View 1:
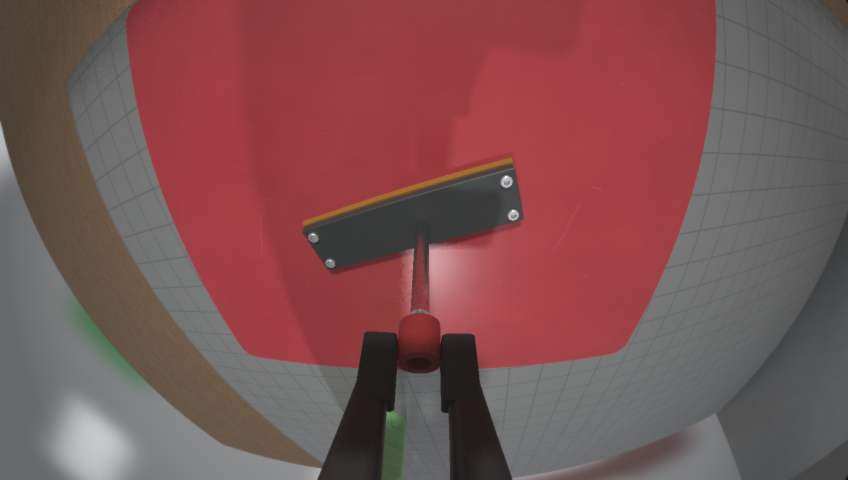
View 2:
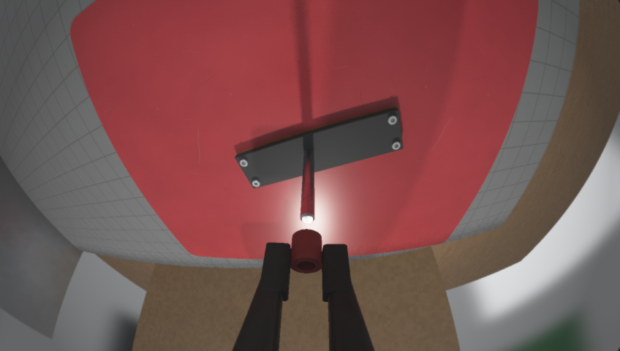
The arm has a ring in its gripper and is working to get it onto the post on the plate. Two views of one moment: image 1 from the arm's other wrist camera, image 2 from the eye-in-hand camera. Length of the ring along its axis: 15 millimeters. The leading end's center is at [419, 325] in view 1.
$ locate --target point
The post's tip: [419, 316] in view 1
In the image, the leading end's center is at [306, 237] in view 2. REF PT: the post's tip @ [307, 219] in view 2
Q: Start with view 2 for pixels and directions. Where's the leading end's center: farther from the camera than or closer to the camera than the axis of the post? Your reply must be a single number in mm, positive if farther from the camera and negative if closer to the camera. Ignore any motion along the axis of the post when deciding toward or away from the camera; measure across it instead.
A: 4.7
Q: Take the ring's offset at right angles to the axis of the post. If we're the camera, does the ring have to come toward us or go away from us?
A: toward us
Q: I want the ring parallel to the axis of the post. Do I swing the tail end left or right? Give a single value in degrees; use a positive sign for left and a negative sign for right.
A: 0
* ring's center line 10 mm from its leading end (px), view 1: [419, 349]
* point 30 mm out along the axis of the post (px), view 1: [417, 391]
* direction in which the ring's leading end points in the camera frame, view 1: [0.02, -0.60, 0.80]
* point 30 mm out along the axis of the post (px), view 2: [306, 276]
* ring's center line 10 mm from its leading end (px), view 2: [306, 255]
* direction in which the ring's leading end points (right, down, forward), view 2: [0.02, -0.60, 0.80]
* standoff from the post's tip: 7.4 mm
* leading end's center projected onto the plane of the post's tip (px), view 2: [307, 225]
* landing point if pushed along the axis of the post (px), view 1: [420, 308]
